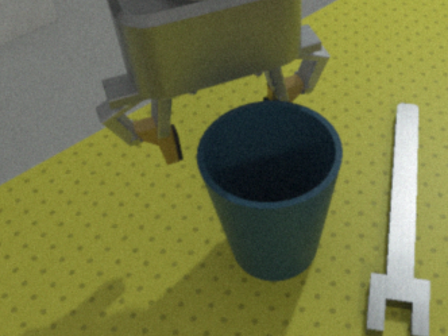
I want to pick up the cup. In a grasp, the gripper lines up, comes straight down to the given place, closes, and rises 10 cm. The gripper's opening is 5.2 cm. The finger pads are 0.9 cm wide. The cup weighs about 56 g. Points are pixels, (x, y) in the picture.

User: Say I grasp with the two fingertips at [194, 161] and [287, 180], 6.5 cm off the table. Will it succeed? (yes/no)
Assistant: yes
